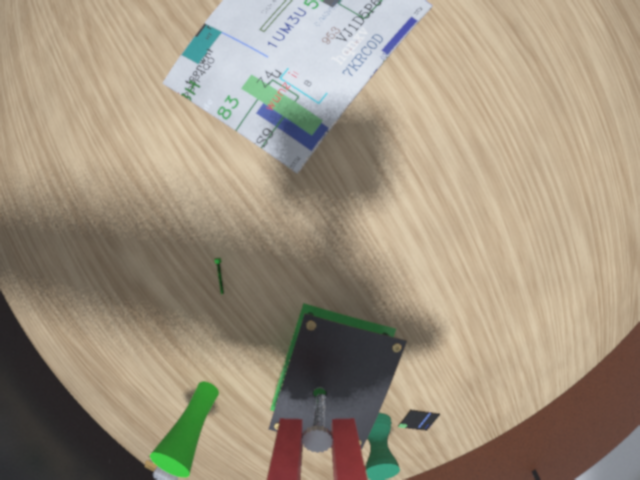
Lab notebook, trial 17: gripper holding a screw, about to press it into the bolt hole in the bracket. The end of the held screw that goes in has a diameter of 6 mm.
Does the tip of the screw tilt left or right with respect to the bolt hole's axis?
right
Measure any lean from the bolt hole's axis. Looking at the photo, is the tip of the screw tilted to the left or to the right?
To the right.
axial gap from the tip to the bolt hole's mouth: 4.9 mm
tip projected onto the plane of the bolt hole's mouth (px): [320, 394]
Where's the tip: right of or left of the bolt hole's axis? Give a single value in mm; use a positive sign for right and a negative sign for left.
0.4
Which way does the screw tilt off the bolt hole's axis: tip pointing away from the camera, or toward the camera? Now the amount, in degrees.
toward, 1°
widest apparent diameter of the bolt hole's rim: 12 px
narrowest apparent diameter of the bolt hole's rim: 10 px
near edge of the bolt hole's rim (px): [319, 388]
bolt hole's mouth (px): [319, 393]
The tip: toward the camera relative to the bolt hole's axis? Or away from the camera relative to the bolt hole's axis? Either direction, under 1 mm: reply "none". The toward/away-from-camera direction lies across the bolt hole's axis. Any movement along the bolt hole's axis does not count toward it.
none
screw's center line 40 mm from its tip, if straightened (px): [324, 436]
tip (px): [320, 398]
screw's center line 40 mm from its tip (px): [317, 438]
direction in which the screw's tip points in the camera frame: [0.05, 0.00, 1.00]
